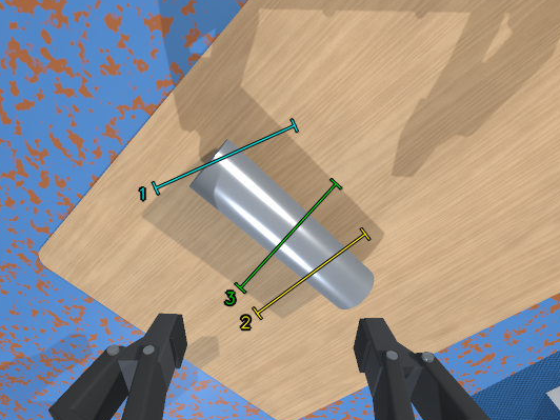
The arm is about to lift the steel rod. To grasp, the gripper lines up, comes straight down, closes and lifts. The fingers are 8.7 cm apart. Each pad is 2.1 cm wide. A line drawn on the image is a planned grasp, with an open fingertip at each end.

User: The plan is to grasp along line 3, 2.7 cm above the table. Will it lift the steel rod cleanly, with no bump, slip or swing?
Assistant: No
